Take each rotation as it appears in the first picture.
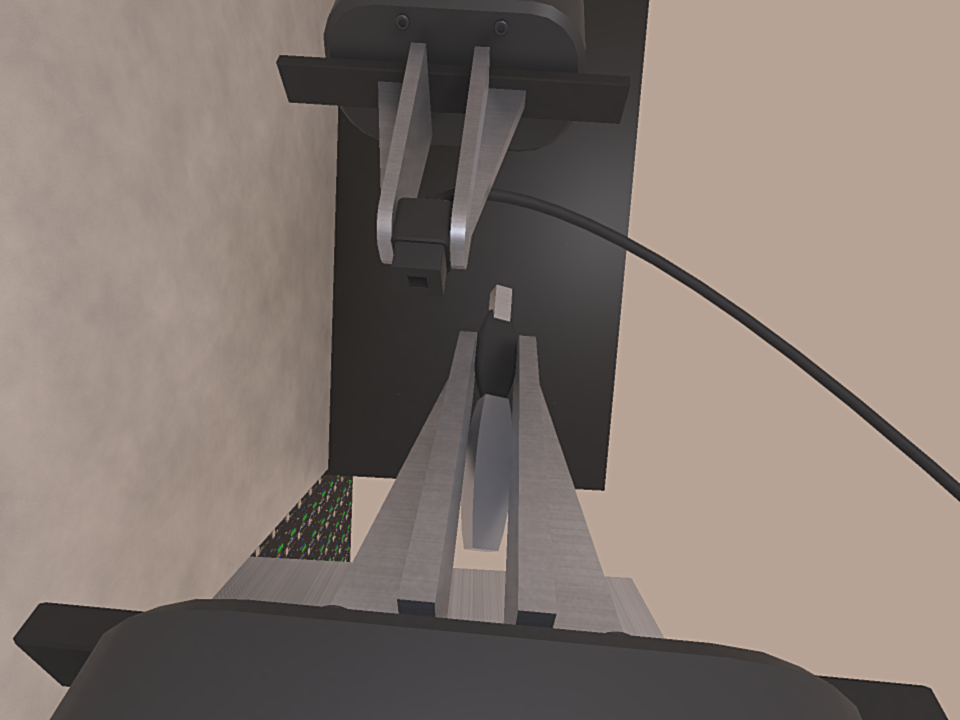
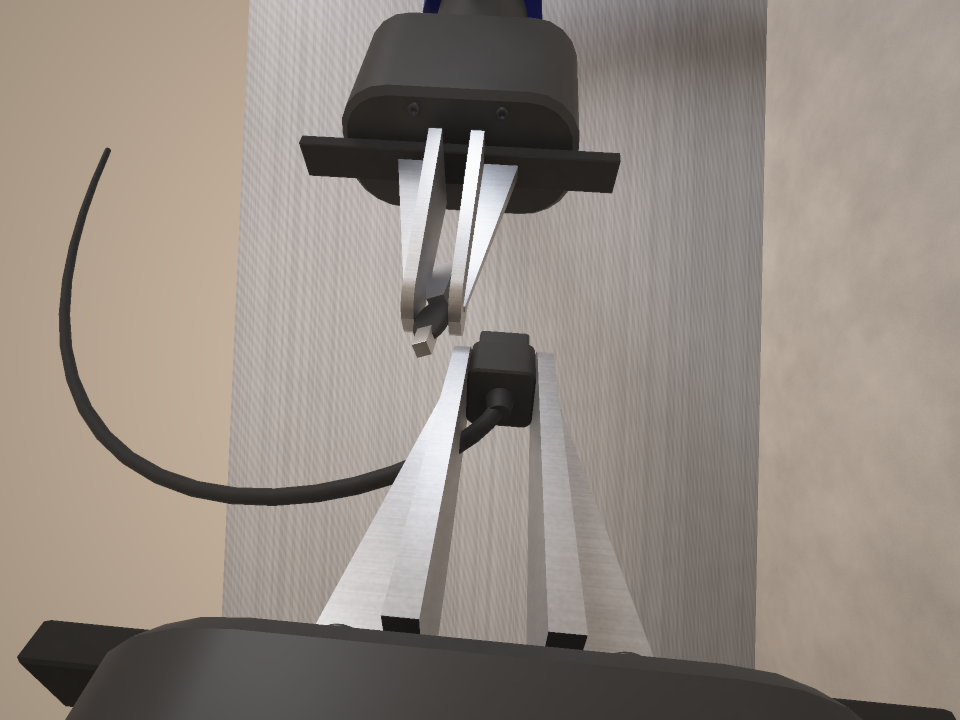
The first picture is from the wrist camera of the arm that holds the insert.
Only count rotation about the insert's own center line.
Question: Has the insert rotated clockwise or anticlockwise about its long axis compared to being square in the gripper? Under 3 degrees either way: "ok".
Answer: clockwise
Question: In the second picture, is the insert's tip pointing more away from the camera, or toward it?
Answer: toward
